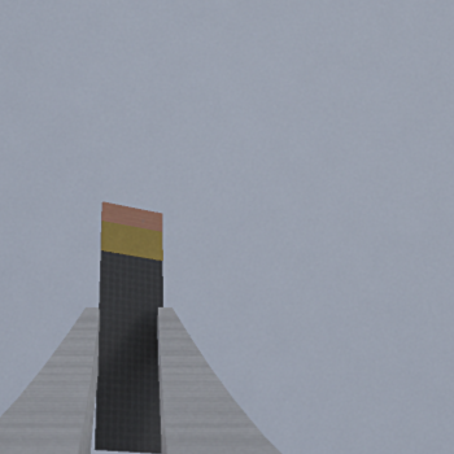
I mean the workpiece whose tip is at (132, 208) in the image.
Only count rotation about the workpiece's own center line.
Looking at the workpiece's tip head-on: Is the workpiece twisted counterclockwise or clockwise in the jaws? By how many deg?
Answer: Counterclockwise, 26°
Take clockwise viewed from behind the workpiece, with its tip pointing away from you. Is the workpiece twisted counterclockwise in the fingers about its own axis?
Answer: No
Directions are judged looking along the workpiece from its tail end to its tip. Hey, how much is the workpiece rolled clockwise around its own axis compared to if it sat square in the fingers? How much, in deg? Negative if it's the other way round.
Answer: 26
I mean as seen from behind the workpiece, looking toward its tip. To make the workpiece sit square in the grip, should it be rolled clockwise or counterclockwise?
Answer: Counterclockwise
